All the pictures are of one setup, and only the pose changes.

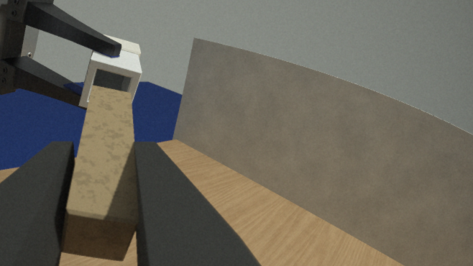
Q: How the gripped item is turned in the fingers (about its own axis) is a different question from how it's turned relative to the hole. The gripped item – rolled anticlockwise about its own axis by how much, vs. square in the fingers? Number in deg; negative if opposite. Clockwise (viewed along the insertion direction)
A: -13
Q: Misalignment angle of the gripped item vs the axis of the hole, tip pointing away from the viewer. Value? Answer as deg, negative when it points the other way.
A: -2
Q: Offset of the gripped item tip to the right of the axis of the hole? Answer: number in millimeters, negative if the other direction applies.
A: 0.0
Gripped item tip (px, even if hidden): (107, 105)
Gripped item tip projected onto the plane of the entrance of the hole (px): (109, 90)

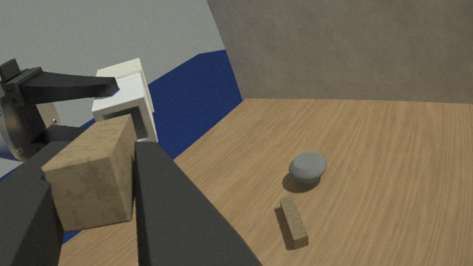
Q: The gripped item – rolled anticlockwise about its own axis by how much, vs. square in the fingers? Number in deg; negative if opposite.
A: +15
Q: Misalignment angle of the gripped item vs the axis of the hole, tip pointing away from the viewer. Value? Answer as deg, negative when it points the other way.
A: +19
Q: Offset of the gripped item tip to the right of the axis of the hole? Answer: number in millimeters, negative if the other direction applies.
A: -4.1
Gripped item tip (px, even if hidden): (117, 135)
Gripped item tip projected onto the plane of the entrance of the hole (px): (117, 126)

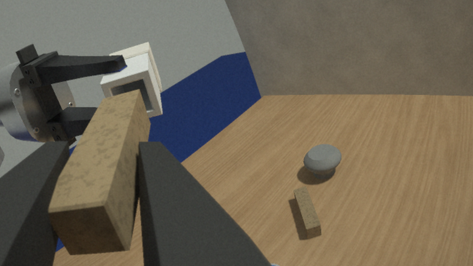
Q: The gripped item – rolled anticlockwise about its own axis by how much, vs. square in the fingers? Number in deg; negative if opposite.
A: +19
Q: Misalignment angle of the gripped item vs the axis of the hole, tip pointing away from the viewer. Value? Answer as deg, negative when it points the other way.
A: 0
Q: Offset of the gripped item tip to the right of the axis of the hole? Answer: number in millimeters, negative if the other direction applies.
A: -1.6
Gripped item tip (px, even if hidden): (127, 110)
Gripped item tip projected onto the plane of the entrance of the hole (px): (129, 91)

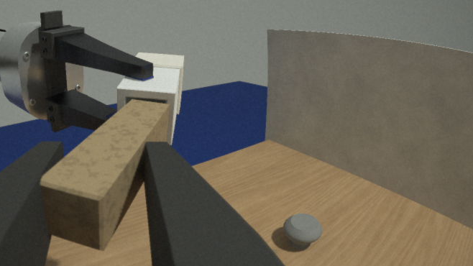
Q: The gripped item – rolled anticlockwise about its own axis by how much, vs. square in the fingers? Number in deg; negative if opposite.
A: -2
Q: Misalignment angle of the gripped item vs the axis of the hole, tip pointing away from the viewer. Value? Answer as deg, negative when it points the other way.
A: +4
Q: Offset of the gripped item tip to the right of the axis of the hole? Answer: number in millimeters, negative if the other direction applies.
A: +2.5
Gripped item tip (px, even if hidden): (149, 119)
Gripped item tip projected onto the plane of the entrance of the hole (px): (150, 117)

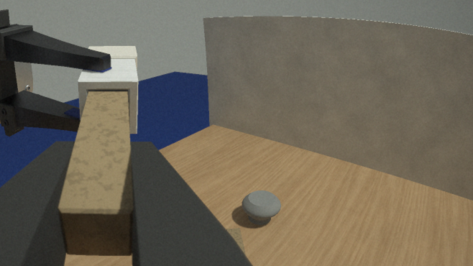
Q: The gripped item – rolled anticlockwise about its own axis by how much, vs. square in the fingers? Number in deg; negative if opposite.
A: 0
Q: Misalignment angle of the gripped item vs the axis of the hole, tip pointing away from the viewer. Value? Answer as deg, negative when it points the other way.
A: 0
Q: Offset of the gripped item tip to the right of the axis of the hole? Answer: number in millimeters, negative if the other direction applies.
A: 0.0
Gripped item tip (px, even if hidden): (108, 108)
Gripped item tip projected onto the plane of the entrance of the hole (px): (108, 108)

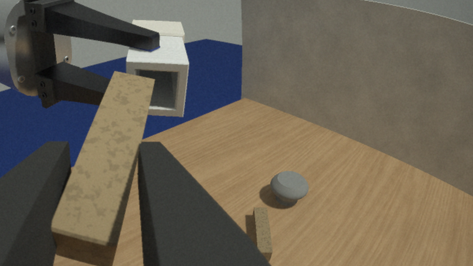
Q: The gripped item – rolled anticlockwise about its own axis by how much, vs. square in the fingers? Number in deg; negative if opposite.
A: -6
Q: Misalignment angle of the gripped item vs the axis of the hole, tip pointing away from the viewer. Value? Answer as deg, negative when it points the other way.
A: -7
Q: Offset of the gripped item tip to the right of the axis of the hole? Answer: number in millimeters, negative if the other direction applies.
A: -10.6
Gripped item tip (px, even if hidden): (132, 90)
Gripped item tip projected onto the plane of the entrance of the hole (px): (132, 88)

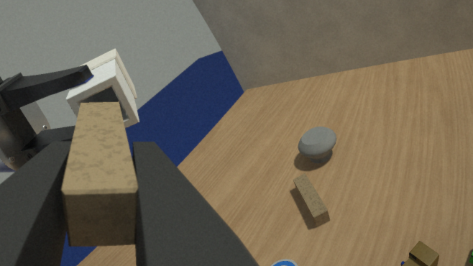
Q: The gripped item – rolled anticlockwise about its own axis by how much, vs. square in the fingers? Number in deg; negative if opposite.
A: 0
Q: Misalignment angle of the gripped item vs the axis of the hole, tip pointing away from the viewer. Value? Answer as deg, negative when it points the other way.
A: +4
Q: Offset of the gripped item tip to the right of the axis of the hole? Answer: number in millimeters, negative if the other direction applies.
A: -1.0
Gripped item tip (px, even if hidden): (100, 119)
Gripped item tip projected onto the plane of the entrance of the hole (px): (100, 114)

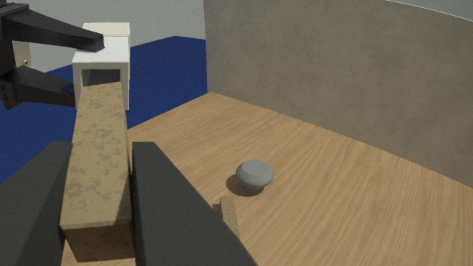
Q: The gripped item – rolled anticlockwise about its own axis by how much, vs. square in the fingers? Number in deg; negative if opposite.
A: +8
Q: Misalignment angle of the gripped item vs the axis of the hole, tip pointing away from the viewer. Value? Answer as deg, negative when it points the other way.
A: +1
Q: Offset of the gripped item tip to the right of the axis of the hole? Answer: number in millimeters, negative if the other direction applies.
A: +2.2
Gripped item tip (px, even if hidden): (104, 100)
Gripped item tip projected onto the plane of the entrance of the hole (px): (105, 88)
